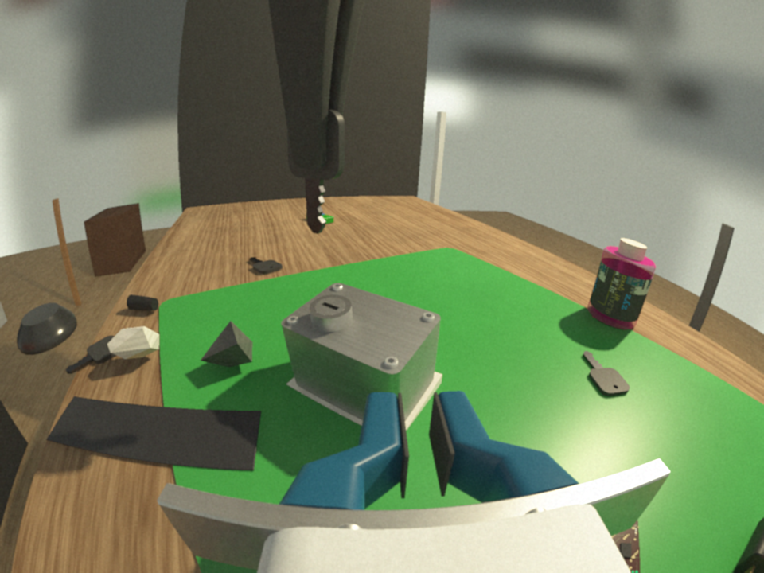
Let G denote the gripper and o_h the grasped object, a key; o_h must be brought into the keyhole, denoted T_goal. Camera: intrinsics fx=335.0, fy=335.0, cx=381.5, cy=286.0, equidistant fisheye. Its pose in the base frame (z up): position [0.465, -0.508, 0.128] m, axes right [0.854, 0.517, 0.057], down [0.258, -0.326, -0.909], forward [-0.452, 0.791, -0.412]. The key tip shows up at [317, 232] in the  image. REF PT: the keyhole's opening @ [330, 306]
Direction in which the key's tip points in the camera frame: [-0.03, 0.88, 0.47]

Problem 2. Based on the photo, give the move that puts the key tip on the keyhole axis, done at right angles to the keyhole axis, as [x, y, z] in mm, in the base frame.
[-0.9, 4.0, 0.6]
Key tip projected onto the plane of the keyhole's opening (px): [326, 310]

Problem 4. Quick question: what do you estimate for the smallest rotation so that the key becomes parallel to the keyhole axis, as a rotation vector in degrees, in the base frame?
[4, 0, 0]

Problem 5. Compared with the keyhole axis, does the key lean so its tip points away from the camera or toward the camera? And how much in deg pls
Toward, 3°
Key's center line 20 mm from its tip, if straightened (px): [312, 185]

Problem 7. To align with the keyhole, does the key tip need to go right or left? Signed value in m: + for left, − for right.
-0.002

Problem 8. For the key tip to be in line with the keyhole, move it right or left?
Right
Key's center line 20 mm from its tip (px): [315, 184]

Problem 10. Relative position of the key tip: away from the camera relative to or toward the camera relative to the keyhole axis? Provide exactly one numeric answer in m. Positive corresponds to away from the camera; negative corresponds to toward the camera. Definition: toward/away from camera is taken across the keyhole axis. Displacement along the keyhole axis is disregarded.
-0.004

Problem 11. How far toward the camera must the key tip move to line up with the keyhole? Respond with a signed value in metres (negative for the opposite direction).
-0.004

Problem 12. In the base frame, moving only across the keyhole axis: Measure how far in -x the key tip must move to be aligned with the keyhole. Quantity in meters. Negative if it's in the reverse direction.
0.001

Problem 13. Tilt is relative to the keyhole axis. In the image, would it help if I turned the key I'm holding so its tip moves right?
Yes
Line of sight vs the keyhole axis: 56°
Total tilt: 4°
